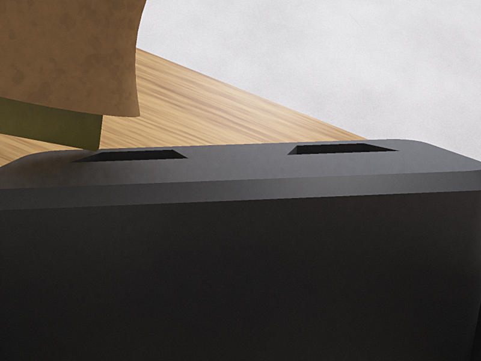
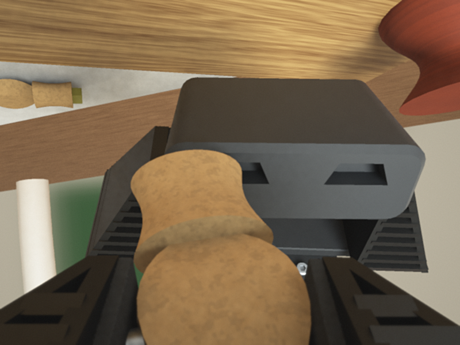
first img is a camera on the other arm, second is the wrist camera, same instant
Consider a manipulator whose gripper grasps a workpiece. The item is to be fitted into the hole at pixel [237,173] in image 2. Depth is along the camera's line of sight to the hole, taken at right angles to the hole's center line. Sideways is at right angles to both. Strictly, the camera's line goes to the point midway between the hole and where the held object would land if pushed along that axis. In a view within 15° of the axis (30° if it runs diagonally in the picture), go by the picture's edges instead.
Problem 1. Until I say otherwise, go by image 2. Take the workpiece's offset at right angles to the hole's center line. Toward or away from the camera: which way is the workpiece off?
Toward the camera
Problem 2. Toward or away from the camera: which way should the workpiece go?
Away from the camera
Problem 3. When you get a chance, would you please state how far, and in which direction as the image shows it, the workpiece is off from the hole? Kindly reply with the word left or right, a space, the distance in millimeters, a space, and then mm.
left 13 mm
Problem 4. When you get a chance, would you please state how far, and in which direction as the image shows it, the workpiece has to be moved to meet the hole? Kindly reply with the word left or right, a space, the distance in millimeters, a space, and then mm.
right 13 mm
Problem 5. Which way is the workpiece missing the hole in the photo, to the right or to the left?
It's missing it to the left.
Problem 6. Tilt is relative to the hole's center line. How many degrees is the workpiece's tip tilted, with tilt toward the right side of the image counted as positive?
-13°
